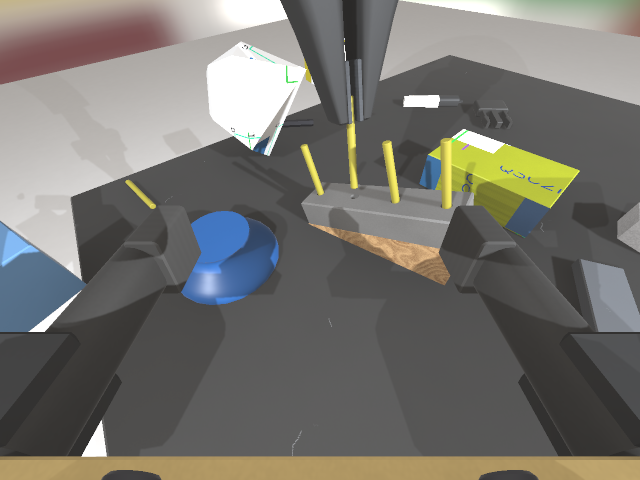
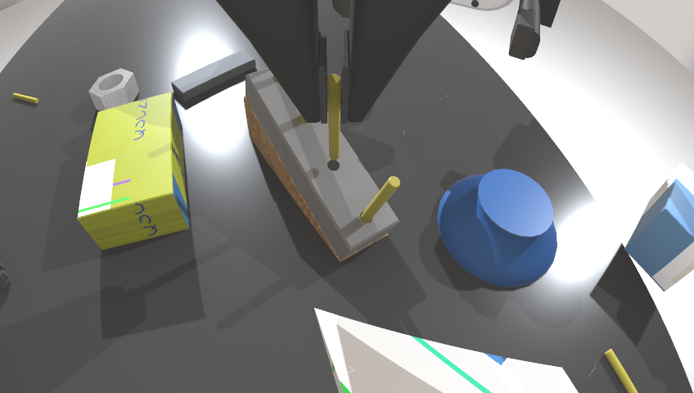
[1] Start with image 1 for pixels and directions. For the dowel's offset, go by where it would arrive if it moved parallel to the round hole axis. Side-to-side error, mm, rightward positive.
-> 1.2 mm
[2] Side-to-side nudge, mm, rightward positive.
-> -1.2 mm
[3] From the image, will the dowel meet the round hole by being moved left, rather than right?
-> Yes
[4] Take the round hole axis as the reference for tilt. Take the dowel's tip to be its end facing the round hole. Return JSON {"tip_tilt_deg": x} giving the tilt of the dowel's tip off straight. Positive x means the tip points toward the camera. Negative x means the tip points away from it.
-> {"tip_tilt_deg": 5.6}
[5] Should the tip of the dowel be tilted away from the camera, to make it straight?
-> Yes
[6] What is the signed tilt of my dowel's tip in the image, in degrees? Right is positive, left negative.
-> -10.4°
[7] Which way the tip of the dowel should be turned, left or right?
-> It should be turned to the right.
